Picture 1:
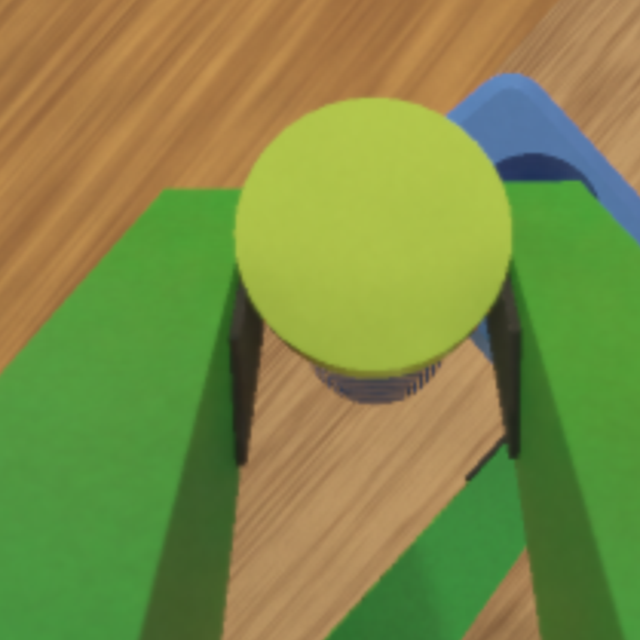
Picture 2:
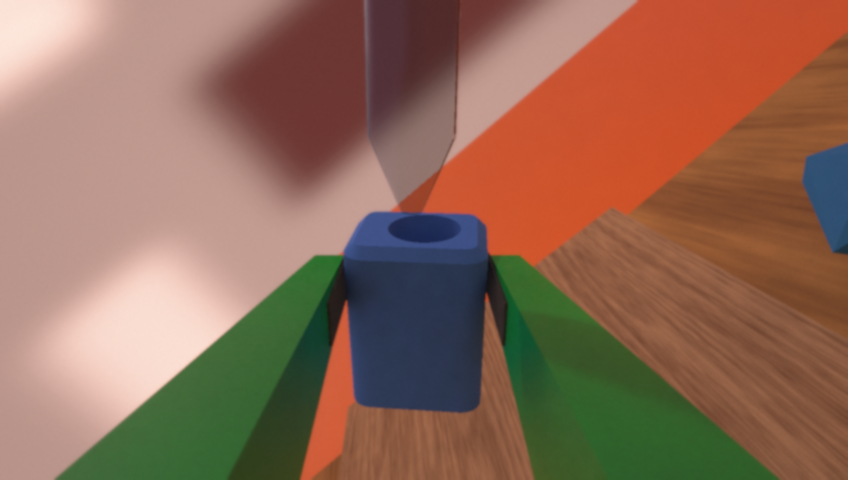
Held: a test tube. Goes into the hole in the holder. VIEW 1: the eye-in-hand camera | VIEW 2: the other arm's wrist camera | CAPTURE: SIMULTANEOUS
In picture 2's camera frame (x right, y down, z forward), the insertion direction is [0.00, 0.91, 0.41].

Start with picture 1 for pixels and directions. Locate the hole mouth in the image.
[533, 222]

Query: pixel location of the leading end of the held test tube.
[375, 344]

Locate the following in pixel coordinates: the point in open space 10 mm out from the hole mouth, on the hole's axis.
[536, 210]

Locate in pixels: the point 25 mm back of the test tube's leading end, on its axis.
[375, 317]

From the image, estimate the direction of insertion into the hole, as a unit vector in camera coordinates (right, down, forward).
[0.02, 0.18, 0.98]

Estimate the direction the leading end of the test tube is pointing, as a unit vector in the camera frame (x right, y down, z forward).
[-0.04, 0.22, 0.97]

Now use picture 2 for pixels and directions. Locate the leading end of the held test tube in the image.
[411, 211]

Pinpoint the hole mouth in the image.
[424, 227]

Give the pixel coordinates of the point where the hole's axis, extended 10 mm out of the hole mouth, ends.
[424, 187]

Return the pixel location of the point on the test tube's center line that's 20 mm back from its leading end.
[412, 98]

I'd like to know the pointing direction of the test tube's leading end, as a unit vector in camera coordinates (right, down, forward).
[-0.01, 0.94, 0.34]

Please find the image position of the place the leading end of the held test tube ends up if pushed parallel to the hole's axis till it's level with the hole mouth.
[412, 275]

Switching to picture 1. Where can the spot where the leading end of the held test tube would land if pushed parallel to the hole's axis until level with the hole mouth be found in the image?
[383, 350]

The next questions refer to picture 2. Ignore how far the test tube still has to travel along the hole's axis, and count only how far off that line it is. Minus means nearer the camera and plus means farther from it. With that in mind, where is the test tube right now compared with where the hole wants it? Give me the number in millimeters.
-23.6 mm

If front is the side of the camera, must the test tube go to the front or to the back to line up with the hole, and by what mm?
To the back, 23.6 mm.

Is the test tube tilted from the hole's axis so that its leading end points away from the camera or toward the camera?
Toward

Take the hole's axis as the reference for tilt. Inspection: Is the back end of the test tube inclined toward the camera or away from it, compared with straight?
The back end is inclined 4.1° away from the camera.

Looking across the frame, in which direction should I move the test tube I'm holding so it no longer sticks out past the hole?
To the right.

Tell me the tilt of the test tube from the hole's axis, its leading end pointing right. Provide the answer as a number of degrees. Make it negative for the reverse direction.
-1.0

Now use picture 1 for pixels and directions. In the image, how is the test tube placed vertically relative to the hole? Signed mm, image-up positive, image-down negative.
-15.4 mm

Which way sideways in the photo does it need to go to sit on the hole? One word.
right

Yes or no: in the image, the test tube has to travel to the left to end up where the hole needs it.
No
